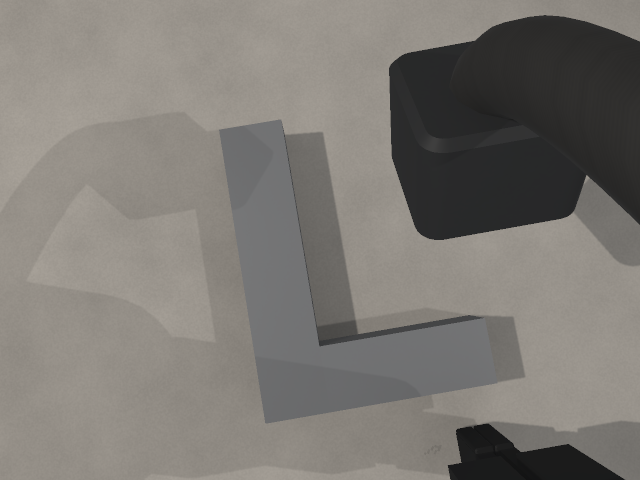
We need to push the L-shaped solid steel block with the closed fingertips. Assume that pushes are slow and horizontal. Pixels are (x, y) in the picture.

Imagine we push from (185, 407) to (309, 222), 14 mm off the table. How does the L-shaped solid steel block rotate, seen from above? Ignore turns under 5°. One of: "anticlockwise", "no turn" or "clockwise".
clockwise
